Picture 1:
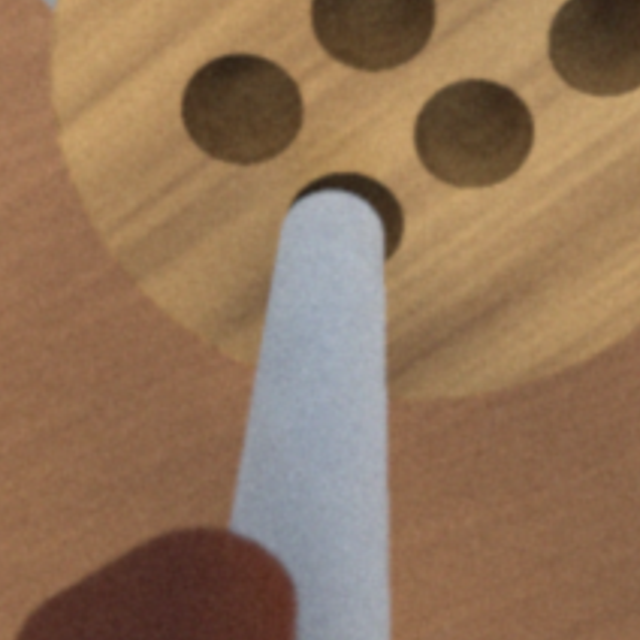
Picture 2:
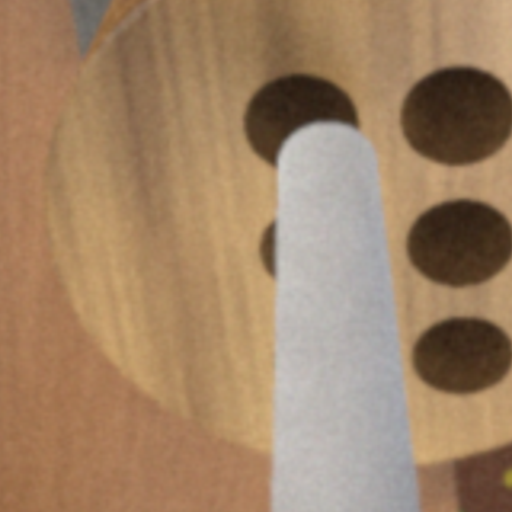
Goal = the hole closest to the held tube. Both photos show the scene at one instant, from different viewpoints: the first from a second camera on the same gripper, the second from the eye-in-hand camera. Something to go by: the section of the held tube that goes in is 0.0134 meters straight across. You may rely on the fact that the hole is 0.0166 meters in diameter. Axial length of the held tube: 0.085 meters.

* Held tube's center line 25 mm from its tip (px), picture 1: [323, 352]
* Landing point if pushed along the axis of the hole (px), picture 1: [333, 201]
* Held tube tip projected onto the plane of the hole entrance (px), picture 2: [328, 129]
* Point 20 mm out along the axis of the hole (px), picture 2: [294, 206]
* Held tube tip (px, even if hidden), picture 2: [327, 160]
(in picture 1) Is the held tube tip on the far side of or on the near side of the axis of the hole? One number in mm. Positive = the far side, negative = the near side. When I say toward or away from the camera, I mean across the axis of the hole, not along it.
-3.6
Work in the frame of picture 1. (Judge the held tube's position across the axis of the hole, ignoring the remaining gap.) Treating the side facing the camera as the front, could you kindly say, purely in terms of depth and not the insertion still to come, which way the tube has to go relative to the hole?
Toward the back
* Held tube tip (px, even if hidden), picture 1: [332, 234]
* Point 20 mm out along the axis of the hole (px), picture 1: [344, 314]
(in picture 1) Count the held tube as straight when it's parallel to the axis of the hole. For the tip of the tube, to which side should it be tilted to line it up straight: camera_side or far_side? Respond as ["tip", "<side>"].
["tip", "camera_side"]
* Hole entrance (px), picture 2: [301, 125]
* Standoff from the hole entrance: 8.2 mm
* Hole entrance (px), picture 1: [345, 224]
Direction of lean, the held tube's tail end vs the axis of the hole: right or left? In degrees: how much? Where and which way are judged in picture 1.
1 degree left
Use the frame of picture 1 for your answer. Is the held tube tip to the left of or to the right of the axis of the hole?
Left
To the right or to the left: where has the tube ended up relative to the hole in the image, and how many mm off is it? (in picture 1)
To the left, 1.7 mm
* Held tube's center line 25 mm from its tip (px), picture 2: [333, 278]
